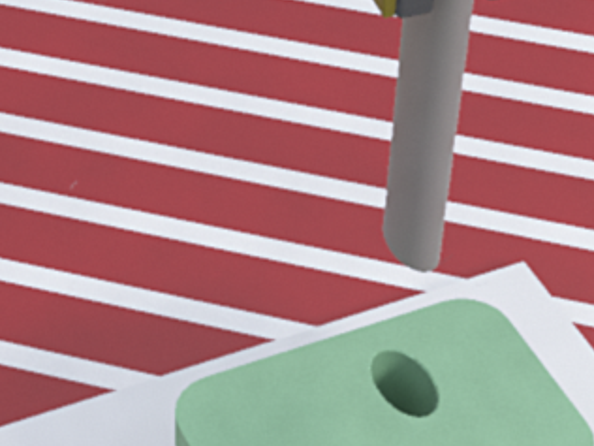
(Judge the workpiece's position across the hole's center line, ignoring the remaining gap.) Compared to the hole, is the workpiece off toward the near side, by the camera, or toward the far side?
Toward the far side, 3.4 mm.

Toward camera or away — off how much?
3.4 mm away from the camera.

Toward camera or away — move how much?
3.4 mm toward the camera.

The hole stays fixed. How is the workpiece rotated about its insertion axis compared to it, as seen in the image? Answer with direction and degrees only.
clockwise 5.3 degrees

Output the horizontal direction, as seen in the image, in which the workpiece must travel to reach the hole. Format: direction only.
right
